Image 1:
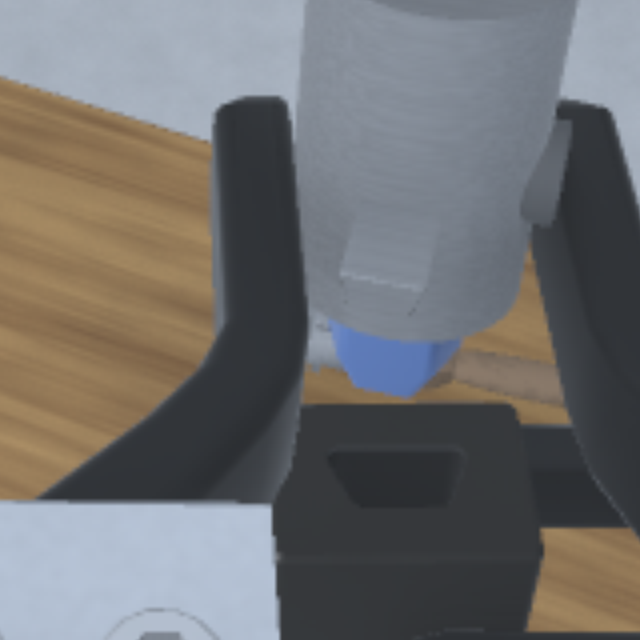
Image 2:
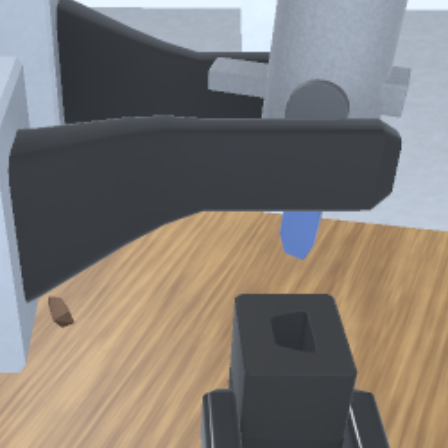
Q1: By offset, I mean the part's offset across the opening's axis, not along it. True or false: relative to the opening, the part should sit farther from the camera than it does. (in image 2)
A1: False

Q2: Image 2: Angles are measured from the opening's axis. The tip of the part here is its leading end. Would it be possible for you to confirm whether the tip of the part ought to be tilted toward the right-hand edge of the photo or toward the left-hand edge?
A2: It ought to be tilted toward the right-hand edge.

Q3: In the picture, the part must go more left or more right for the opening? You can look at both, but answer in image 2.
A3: More right

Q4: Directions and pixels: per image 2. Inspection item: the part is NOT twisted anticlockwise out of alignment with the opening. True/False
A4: True
